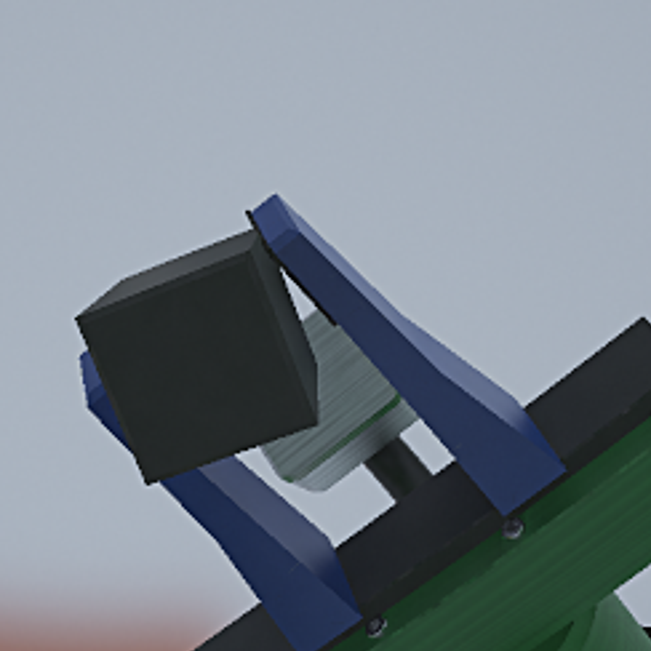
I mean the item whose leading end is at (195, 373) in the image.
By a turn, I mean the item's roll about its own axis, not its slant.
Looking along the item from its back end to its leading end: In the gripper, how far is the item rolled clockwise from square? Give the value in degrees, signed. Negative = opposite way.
-18
